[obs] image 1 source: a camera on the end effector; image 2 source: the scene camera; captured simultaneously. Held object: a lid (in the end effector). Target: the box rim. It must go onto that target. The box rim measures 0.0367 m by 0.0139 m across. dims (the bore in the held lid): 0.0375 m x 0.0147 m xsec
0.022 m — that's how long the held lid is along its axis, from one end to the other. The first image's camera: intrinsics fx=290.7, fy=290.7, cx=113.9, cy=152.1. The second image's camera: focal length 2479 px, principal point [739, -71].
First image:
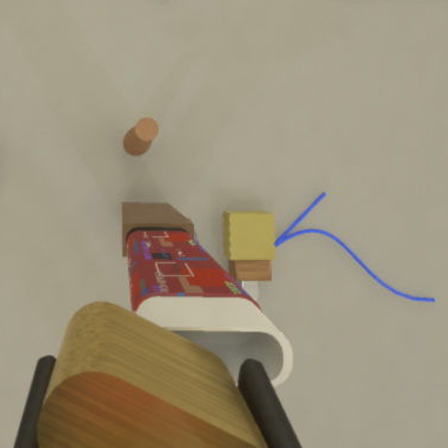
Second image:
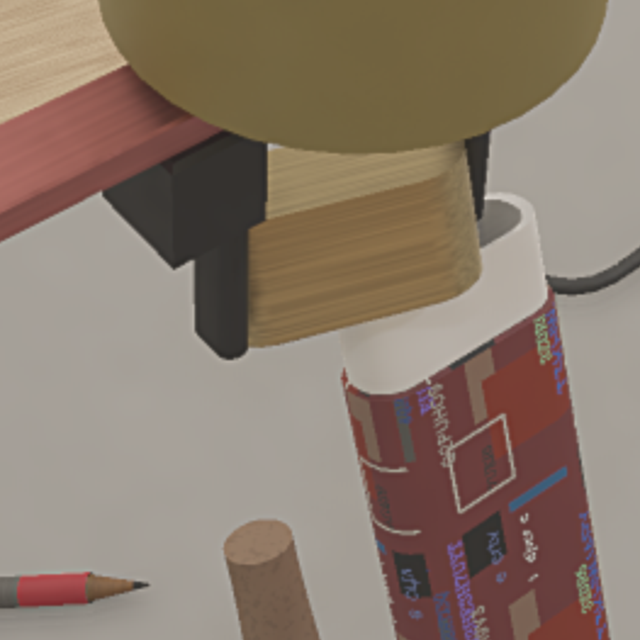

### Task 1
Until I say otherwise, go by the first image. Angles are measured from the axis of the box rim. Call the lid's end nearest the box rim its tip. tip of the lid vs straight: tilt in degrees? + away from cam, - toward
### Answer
-2°
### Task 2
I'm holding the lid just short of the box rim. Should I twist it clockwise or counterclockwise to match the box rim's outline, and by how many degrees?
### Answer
Counterclockwise, 26 degrees.
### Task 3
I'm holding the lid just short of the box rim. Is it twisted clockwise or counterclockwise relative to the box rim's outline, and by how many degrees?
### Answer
Clockwise, 26 degrees.
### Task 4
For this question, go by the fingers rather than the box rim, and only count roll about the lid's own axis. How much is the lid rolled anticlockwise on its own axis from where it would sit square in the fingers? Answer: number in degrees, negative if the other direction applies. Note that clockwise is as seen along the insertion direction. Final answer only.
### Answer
-26
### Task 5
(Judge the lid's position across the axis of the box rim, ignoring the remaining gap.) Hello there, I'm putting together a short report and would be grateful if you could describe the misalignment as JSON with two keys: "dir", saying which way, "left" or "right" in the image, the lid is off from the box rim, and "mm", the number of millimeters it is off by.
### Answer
{"dir": "left", "mm": 16}
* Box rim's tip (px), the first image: [215, 356]
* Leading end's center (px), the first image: [146, 362]
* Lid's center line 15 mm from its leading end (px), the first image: [154, 421]
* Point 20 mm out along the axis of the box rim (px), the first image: [253, 434]
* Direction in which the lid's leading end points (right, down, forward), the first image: [0.02, 0.00, 1.00]
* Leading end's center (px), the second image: [349, 291]
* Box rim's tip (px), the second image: [433, 249]
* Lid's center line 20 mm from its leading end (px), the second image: [329, 182]
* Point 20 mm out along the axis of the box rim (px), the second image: [413, 140]
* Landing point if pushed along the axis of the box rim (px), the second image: [350, 299]
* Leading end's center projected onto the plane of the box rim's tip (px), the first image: [146, 358]
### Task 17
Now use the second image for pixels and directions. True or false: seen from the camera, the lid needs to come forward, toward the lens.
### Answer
False
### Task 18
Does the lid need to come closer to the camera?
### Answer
No.
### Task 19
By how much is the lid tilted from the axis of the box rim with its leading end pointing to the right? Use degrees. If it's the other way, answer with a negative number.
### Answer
-1
